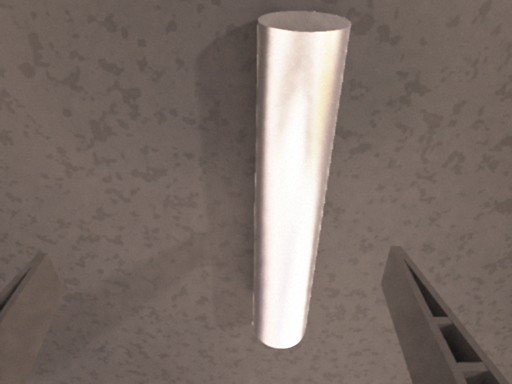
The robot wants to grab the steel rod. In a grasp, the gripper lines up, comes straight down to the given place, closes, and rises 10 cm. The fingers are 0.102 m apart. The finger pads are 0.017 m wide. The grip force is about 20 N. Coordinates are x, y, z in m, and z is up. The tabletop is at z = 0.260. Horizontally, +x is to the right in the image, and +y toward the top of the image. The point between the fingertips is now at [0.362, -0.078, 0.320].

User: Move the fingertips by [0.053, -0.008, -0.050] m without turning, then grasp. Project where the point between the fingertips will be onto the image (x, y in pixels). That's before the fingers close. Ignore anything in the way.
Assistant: [352, 194]

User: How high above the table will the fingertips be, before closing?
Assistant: 0.010 m

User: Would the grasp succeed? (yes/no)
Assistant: yes
